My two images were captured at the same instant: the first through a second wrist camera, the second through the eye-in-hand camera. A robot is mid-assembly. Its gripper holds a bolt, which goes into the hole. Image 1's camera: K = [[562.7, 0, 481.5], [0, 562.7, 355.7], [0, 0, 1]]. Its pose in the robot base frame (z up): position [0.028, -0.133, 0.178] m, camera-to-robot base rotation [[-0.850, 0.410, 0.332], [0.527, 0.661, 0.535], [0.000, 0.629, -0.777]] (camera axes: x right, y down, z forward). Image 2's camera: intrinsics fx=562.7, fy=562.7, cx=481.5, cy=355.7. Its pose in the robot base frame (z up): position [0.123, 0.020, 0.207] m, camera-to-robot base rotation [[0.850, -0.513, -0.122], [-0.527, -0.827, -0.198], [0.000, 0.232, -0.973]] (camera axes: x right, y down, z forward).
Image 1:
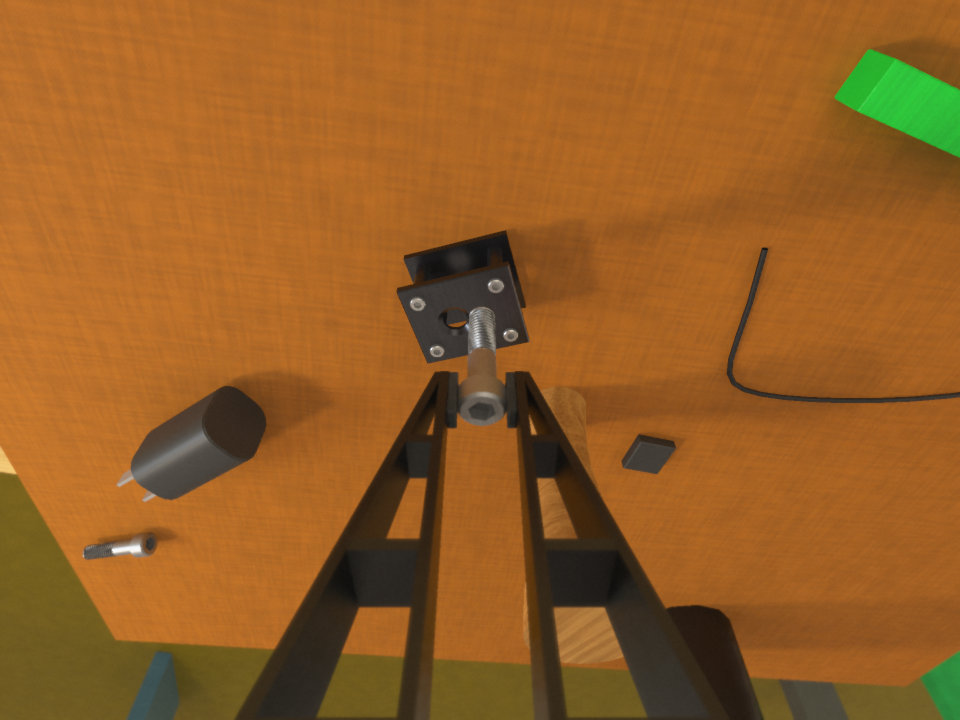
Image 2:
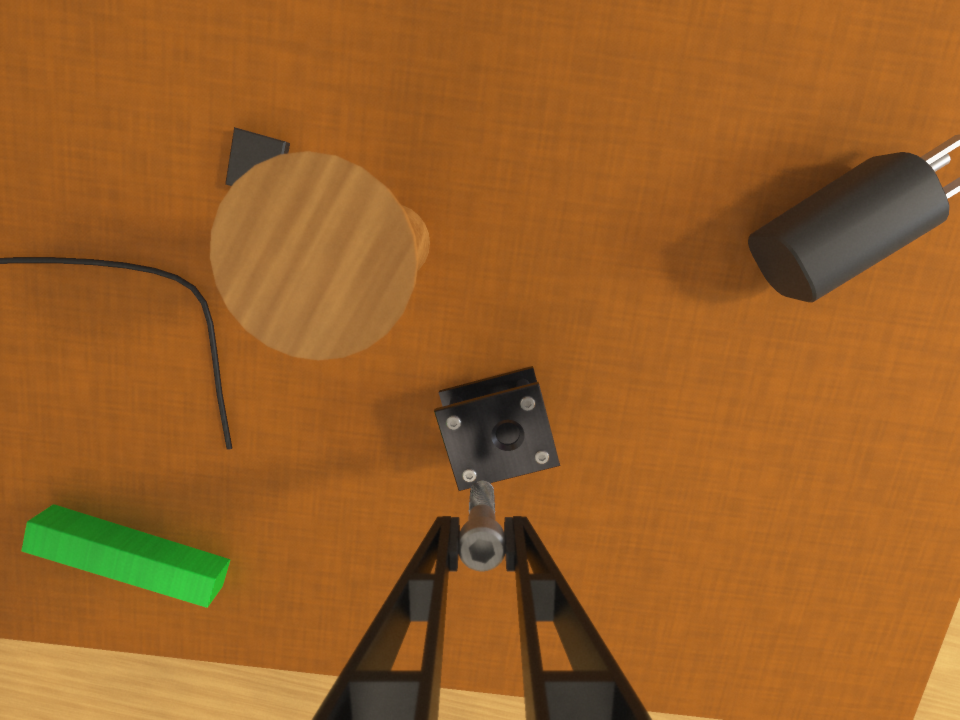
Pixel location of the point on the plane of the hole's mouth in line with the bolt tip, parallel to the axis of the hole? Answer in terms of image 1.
x=481, y=288
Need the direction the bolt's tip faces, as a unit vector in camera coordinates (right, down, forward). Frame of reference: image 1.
[0.00, -0.68, 0.74]
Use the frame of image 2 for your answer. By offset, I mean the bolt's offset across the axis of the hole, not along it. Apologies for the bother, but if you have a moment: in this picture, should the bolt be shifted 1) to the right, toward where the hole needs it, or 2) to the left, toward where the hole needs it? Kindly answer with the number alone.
1
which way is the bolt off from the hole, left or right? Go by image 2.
left
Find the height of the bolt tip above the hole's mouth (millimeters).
15.7 mm
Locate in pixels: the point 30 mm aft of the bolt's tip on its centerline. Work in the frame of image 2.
x=481, y=536
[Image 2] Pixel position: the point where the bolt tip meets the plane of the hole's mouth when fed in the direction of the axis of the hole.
x=481, y=470
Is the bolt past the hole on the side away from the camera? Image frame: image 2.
Yes
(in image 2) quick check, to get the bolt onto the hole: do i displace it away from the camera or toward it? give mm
toward the camera, 12.5 mm
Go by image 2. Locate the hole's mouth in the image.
x=507, y=435
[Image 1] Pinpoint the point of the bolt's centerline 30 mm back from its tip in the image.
x=481, y=389
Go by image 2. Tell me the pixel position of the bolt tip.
x=481, y=491
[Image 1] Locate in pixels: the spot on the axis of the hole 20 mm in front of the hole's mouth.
x=452, y=359
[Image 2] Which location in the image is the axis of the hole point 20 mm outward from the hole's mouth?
x=510, y=459
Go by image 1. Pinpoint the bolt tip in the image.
x=481, y=316
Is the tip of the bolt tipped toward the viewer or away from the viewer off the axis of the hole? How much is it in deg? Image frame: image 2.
Away, 4°
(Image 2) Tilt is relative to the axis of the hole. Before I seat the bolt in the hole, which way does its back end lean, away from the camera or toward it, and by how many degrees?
Toward the camera, by 4 degrees.
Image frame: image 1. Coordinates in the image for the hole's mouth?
x=455, y=321
